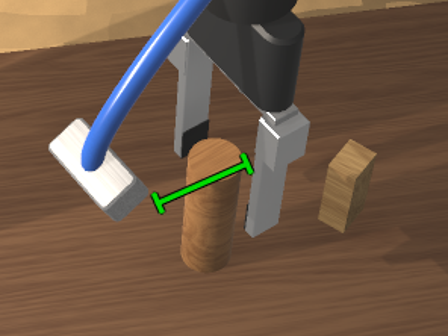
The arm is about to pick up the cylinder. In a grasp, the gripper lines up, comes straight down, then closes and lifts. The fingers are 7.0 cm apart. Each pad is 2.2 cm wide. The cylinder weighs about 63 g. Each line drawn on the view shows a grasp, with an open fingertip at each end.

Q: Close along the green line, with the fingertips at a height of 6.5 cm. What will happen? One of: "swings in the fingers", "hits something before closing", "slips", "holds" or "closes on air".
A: holds
